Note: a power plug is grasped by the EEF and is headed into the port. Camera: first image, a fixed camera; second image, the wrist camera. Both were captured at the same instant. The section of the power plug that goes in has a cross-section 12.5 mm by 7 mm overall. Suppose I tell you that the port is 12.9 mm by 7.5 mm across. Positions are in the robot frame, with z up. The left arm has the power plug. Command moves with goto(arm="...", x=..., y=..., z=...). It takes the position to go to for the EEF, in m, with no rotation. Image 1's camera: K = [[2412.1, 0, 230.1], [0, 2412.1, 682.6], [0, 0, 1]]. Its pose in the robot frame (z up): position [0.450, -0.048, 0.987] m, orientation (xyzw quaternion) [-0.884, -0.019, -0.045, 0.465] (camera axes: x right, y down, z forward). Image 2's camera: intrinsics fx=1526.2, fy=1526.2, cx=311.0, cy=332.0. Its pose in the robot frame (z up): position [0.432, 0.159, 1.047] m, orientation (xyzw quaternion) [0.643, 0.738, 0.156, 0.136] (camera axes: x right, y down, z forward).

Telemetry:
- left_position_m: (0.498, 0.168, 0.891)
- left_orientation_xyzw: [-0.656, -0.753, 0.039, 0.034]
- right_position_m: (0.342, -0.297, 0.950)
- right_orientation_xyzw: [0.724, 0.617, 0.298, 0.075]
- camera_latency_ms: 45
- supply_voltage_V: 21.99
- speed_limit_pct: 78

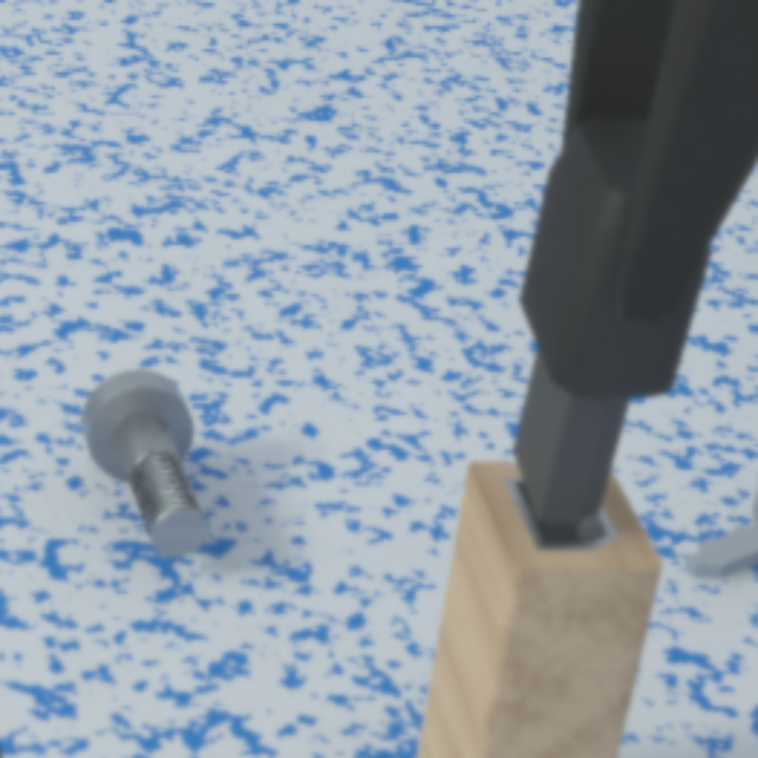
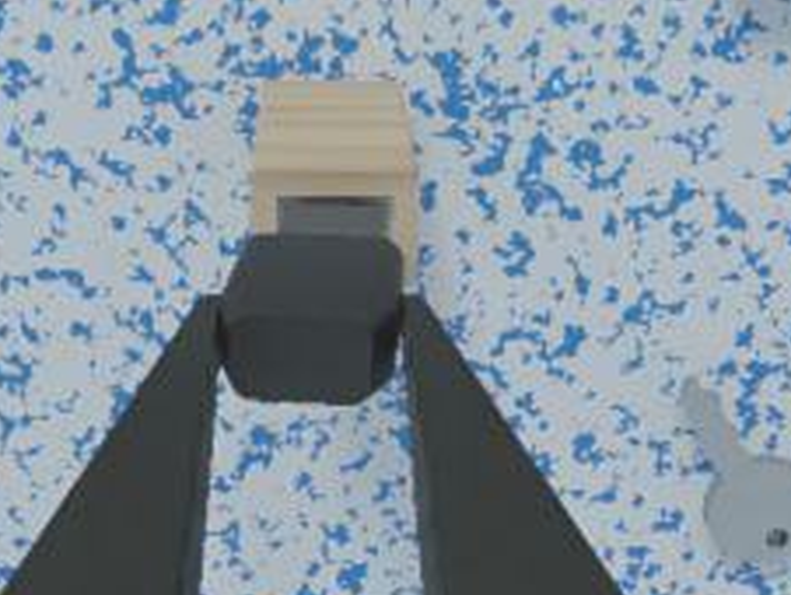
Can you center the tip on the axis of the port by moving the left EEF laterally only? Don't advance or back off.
goto(arm="left", x=0.499, y=0.168, z=0.891)

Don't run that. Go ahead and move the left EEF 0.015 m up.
goto(arm="left", x=0.498, y=0.168, z=0.906)

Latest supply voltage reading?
21.99 V
